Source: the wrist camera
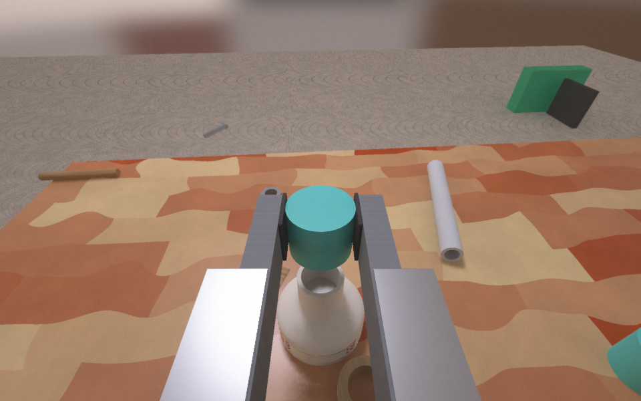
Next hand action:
It's lined up and straight, so push it straight on.
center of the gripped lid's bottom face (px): (320, 245)
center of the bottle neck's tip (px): (320, 275)
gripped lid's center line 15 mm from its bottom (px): (320, 224)
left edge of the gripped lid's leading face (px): (289, 245)
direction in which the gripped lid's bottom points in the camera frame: [0.00, 0.77, 0.64]
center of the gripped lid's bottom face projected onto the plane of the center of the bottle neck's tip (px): (320, 275)
